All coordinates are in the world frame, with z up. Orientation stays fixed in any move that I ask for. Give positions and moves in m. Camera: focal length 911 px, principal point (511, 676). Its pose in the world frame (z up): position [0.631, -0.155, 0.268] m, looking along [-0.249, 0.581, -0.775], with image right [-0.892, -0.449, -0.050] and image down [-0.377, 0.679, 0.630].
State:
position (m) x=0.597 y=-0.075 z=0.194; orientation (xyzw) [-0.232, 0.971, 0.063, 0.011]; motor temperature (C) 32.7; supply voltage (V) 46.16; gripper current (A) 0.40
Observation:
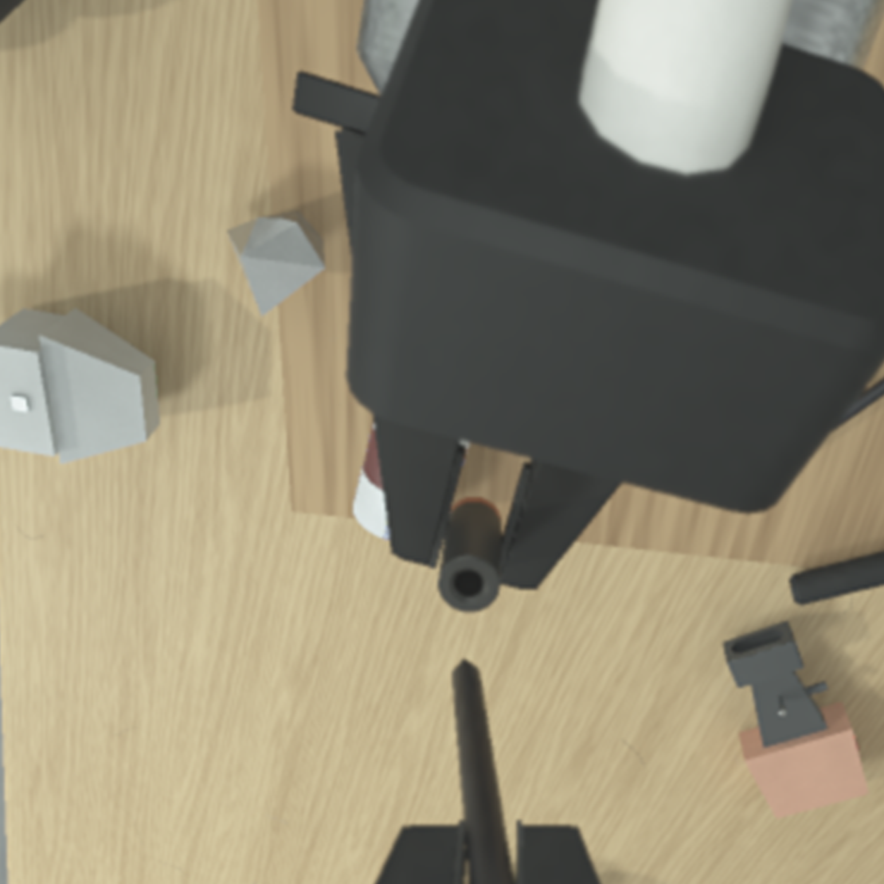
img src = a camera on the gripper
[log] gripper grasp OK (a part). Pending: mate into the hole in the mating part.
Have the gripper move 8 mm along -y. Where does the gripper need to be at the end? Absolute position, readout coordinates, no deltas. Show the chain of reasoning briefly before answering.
Now at x=0.597 y=-0.075 z=0.194
Move by x=0.000 y=-0.008 z=0.000
x: 0.597 + 0.000 = 0.597
y: -0.075 - 0.008 = -0.083
z: 0.194 + 0.000 = 0.194
Final answer: x=0.597 y=-0.083 z=0.194
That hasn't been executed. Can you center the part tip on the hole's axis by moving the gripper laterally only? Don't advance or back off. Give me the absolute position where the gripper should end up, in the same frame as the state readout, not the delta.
x=0.600 y=-0.083 z=0.193
